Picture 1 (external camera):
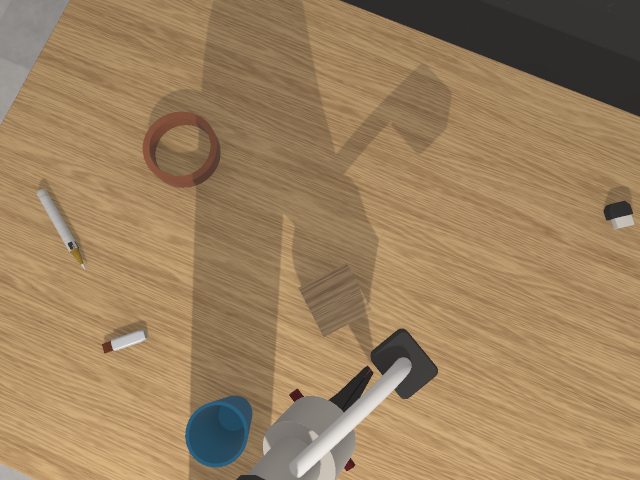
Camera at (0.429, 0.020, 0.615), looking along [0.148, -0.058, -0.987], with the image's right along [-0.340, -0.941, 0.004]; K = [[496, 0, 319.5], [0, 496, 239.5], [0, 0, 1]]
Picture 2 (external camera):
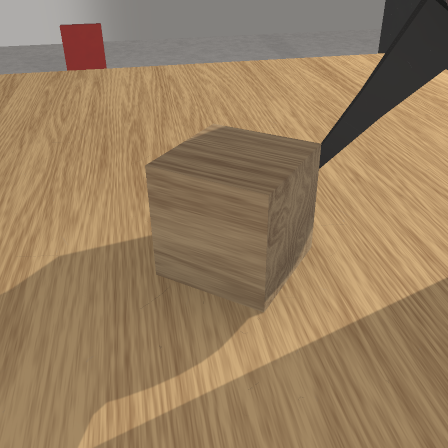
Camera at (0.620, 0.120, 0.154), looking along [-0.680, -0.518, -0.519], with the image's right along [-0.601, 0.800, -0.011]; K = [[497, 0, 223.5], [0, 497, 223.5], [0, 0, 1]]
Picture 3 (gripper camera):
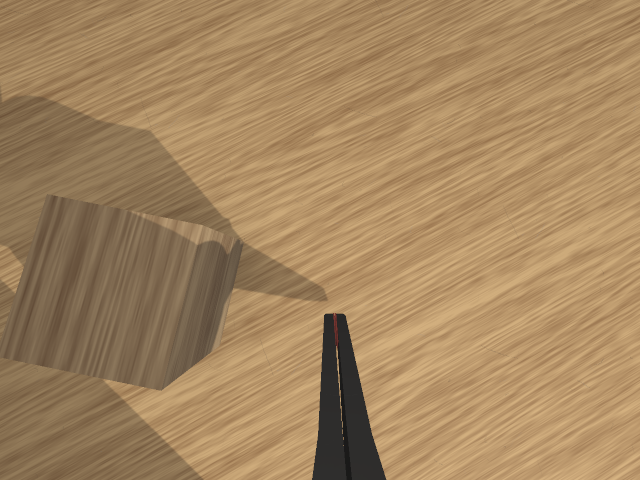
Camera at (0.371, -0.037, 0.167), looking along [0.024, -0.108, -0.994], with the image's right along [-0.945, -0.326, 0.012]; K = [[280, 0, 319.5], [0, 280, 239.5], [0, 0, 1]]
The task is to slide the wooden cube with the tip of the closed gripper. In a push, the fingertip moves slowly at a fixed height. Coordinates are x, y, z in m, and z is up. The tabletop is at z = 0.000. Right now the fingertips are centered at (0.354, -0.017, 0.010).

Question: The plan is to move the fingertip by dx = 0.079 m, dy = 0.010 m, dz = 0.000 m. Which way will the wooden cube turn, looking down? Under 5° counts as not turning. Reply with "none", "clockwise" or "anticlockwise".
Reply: none

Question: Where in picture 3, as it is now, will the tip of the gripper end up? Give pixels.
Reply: (192, 286)

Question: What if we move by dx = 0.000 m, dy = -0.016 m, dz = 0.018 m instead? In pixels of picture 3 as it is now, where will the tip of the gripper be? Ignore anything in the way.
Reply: (347, 290)

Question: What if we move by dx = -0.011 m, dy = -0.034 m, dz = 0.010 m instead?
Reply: (376, 264)
